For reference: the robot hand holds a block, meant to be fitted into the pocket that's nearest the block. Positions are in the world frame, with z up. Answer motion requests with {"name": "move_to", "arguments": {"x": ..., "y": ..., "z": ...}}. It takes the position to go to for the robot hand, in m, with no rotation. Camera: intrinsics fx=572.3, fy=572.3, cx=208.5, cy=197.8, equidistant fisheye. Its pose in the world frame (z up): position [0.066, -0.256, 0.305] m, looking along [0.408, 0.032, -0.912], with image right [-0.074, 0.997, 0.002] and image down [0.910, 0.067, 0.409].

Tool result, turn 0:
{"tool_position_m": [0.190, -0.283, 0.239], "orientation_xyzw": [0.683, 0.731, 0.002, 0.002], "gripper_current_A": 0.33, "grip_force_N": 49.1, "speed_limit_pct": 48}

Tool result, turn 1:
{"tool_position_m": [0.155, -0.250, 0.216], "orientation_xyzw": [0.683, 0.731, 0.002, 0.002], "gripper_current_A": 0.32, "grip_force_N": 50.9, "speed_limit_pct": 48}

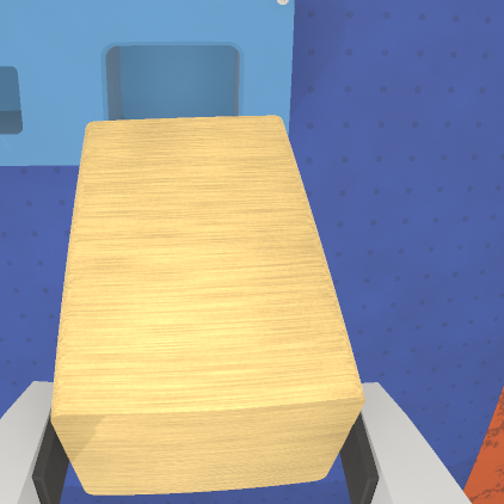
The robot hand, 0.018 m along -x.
{"name": "move_to", "arguments": {"x": 0.137, "y": -0.250, "z": 0.216}}
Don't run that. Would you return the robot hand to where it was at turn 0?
{"name": "move_to", "arguments": {"x": 0.190, "y": -0.283, "z": 0.239}}
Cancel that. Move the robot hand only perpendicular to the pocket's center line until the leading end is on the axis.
{"name": "move_to", "arguments": {"x": 0.156, "y": -0.260, "z": 0.216}}
